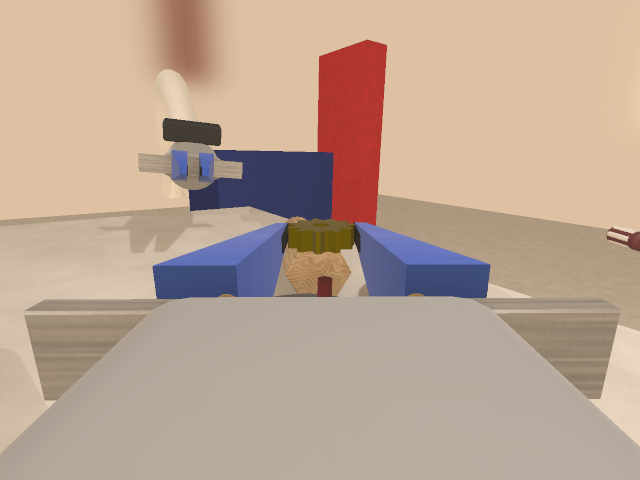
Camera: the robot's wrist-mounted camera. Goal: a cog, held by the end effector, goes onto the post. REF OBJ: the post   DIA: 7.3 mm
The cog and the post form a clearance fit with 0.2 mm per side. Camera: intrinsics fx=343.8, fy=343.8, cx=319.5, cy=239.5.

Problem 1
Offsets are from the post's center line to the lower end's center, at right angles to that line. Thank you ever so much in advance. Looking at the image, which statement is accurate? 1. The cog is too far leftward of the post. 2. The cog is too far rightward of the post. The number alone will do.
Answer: 1

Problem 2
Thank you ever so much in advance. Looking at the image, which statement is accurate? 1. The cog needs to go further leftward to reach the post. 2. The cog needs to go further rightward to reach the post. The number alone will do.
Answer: 2
